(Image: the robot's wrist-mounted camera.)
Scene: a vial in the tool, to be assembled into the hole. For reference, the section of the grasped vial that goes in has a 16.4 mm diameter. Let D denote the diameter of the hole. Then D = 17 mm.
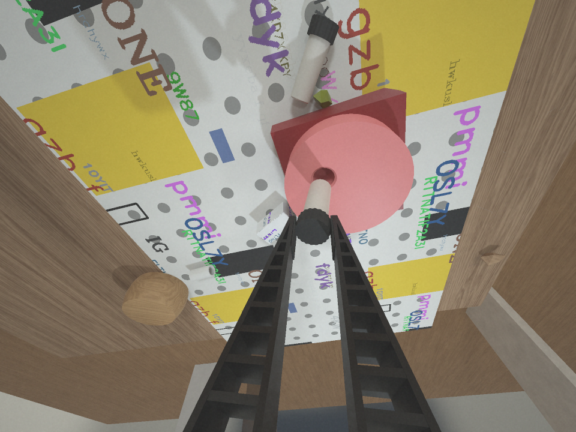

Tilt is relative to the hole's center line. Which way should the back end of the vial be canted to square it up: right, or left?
It should be canted right.
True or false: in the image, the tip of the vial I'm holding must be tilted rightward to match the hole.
False
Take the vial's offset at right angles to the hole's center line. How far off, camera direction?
3.7 mm too far from the camera.
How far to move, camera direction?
3.7 mm toward the camera.
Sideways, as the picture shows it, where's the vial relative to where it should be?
Too far left
